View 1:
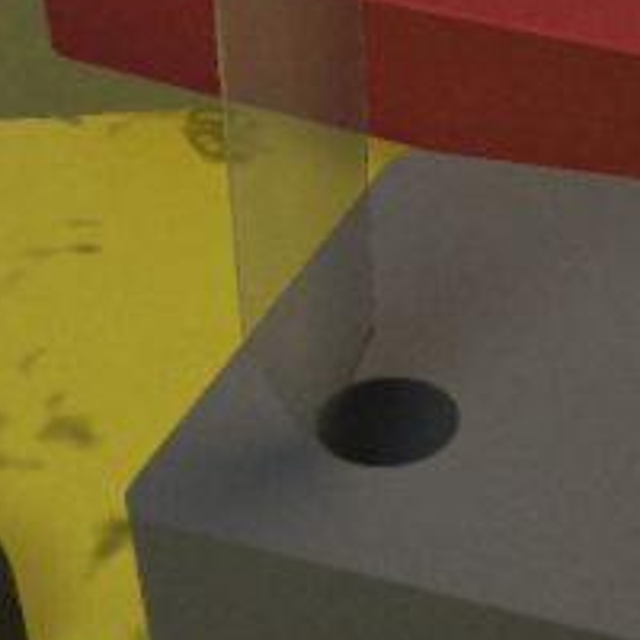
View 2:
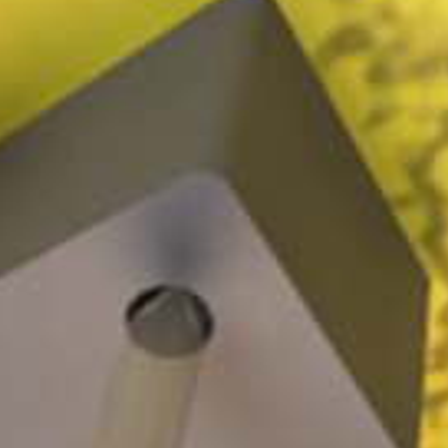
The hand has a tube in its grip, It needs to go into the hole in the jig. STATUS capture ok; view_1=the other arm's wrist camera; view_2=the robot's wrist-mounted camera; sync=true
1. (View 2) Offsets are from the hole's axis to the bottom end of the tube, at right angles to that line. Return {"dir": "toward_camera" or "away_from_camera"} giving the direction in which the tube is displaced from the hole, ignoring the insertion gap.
{"dir": "toward_camera"}

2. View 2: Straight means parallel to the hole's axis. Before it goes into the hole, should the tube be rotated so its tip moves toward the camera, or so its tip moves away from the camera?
It should be rotated so its tip moves away from the camera.
